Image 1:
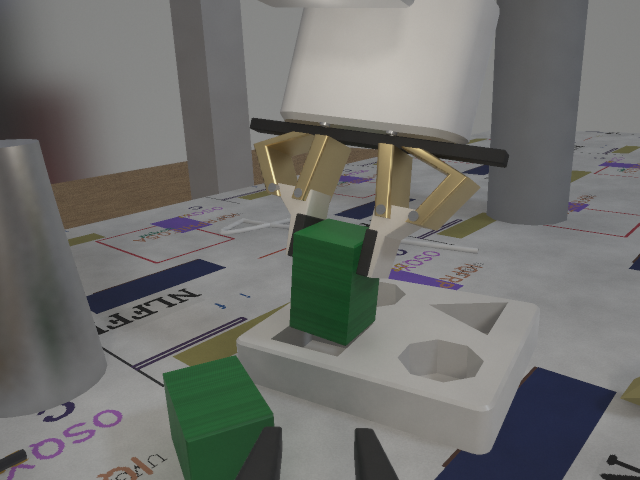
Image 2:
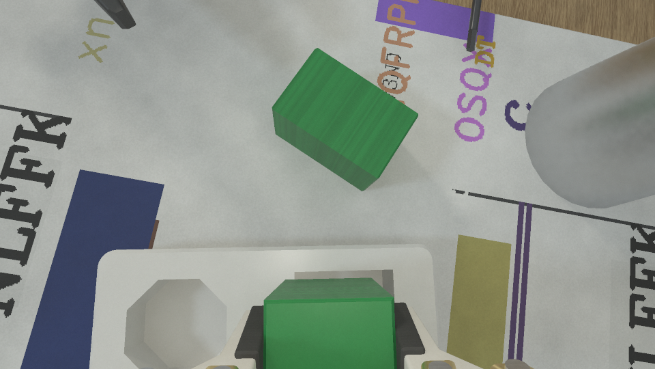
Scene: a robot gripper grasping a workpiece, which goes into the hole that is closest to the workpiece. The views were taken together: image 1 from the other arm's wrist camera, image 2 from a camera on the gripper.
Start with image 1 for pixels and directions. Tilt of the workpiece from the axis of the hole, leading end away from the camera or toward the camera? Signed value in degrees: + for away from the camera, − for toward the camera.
1

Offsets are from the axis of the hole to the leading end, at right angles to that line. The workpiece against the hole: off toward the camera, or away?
toward the camera

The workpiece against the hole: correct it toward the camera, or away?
away

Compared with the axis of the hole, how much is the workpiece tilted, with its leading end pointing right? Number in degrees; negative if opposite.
-6

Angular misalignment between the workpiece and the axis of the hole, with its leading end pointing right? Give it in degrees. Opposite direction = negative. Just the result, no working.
-6

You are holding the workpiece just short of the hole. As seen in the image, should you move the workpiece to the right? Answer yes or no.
No

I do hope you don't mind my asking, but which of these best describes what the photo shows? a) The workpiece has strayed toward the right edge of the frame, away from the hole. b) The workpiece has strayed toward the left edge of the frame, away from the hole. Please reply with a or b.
a

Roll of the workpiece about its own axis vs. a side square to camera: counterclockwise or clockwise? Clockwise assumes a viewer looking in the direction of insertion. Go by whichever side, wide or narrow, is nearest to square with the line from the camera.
clockwise
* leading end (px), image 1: (333, 324)
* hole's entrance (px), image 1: (323, 331)
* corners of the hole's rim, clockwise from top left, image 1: (270, 339), (310, 310), (373, 323), (337, 356)
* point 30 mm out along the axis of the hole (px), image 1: (320, 276)
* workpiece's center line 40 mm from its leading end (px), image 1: (338, 248)
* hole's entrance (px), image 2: (345, 322)
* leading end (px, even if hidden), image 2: (329, 323)
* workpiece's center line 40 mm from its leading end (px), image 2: (330, 357)
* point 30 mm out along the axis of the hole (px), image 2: (359, 341)
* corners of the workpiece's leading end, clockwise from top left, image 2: (287, 281), (369, 279), (372, 365), (288, 367)
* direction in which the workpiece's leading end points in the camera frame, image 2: [0.00, 0.14, 0.99]
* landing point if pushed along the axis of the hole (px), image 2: (327, 320)
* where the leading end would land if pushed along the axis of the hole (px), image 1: (333, 334)

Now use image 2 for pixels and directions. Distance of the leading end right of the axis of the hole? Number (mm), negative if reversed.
-6.8

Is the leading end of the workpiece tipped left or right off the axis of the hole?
right

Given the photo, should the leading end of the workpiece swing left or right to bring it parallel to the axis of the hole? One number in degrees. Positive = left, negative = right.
5
